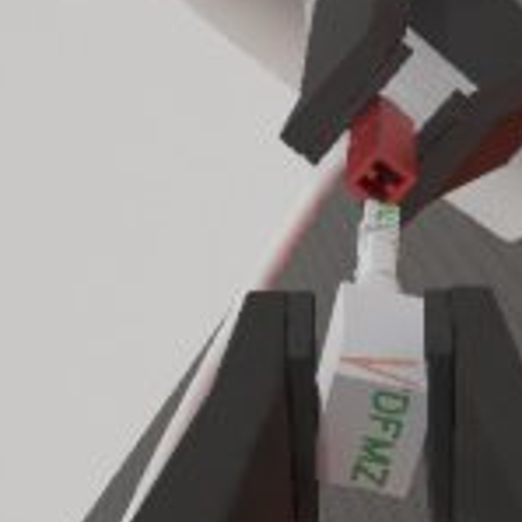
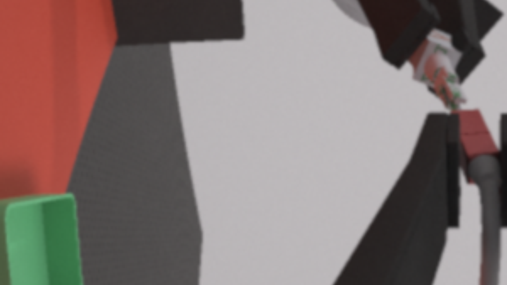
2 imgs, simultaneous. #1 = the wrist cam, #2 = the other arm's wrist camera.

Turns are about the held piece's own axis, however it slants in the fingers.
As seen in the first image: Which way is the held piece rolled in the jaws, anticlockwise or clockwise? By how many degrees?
Clockwise, 14°
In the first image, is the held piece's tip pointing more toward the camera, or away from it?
Away
